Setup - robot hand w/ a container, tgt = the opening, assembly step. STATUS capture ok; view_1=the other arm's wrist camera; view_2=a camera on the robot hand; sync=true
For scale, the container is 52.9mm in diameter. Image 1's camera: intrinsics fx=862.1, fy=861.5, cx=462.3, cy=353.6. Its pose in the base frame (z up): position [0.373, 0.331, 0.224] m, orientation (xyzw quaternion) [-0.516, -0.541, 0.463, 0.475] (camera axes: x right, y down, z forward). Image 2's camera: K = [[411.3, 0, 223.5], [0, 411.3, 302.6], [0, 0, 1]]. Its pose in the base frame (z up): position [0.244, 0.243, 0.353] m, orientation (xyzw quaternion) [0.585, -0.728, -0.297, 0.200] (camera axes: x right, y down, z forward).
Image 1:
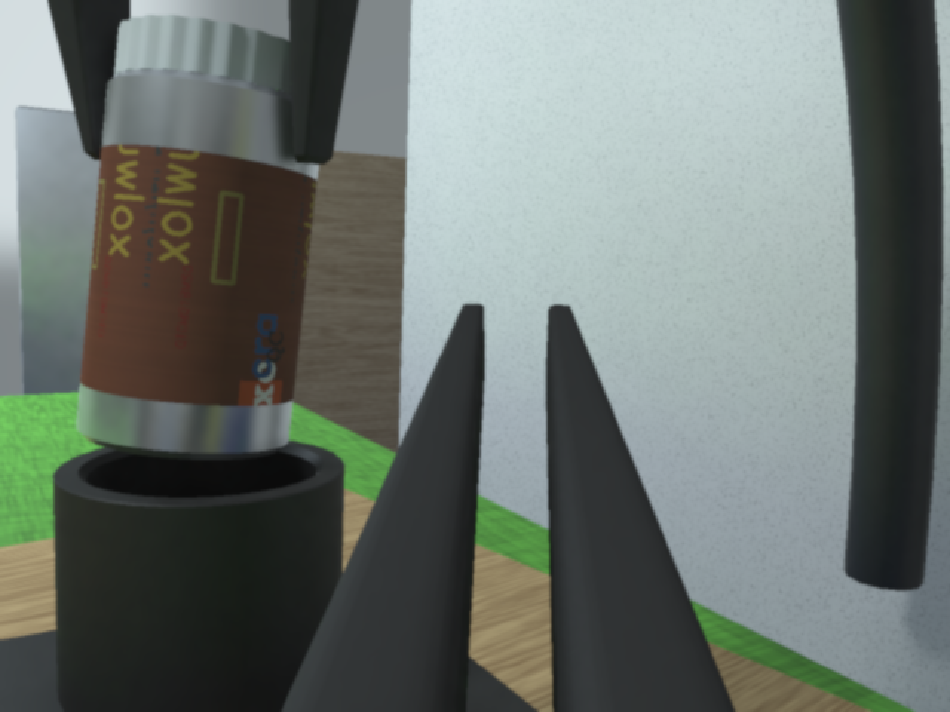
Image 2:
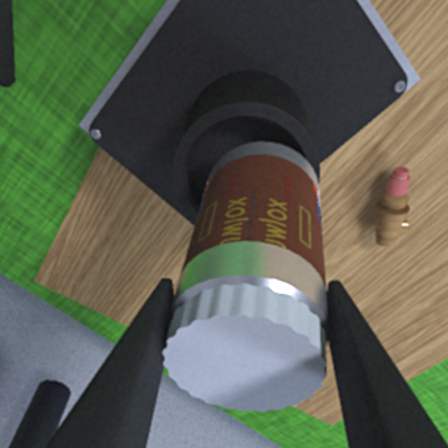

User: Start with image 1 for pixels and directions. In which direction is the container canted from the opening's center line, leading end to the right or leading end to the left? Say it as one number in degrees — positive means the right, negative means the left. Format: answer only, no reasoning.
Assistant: -5.4
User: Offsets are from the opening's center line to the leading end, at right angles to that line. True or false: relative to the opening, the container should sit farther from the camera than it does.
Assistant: False
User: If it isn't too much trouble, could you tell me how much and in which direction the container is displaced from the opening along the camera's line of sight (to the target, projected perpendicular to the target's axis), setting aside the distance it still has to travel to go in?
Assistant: 7.8 mm away from the camera
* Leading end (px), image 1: (185, 439)
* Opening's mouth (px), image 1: (205, 464)
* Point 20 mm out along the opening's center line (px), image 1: (205, 387)
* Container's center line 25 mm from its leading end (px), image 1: (195, 345)
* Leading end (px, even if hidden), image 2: (262, 194)
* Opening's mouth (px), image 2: (245, 181)
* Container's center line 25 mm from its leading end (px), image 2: (258, 224)
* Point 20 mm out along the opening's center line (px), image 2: (244, 201)
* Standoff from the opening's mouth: 5.0 mm
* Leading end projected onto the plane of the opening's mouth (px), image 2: (262, 189)
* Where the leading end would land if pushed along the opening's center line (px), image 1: (185, 458)
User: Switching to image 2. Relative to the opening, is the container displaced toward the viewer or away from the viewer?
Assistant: Away from the viewer
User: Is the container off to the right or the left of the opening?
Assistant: It's off to the right.
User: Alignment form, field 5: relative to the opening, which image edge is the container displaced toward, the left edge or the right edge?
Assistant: Right edge
